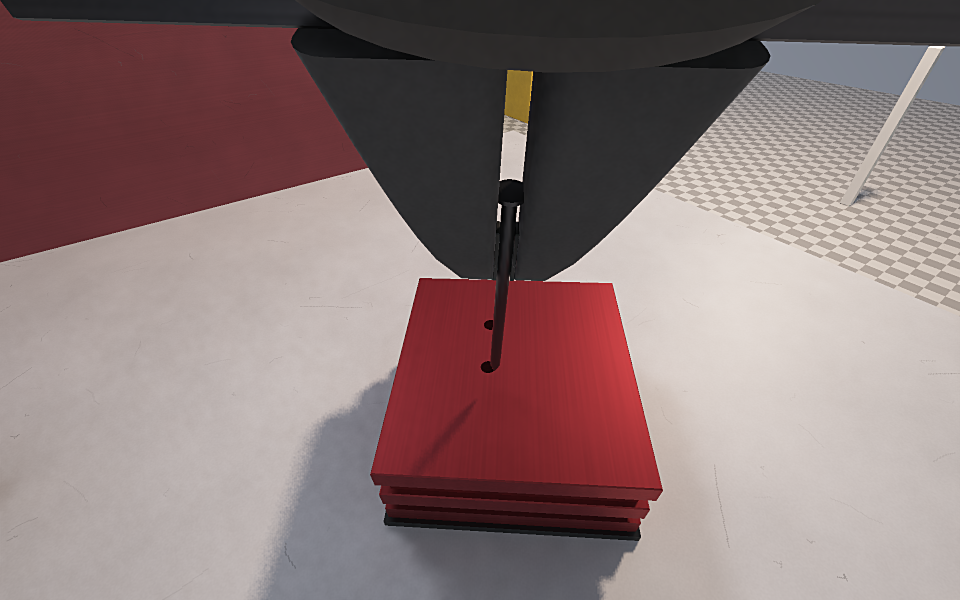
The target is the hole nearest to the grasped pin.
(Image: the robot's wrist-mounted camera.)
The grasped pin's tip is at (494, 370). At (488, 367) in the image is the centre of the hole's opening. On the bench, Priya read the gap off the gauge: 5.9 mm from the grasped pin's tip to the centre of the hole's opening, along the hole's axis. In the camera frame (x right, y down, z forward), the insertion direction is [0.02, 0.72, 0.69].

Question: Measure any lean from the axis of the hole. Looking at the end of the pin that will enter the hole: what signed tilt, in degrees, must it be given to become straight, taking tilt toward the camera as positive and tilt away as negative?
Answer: 9.3°

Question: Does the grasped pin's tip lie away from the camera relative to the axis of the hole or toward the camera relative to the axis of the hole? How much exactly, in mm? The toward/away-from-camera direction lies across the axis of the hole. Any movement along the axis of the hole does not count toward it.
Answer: Toward, 5.9 mm

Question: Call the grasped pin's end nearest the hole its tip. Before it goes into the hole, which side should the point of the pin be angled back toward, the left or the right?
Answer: It should be angled back toward the right.

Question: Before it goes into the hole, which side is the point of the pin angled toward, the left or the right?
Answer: It's angled toward the left.

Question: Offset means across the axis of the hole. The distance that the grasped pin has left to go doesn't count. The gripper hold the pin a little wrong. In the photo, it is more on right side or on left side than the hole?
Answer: Right side

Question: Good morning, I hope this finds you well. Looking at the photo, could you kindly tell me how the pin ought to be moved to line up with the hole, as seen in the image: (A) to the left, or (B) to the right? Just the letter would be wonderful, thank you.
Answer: A
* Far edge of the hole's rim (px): (488, 361)
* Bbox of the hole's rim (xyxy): [480, 361, 495, 373]
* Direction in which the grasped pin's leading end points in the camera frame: [-0.02, 0.60, 0.80]
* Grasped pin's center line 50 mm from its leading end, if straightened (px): (495, 253)
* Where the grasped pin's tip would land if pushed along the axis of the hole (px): (494, 380)
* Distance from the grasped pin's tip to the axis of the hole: 6.3 mm
